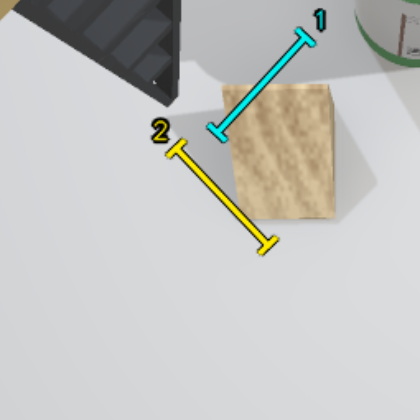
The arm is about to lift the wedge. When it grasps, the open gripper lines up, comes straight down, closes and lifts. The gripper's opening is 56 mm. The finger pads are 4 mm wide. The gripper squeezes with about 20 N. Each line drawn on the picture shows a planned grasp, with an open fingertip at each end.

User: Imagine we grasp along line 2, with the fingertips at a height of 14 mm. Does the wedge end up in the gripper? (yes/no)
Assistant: no
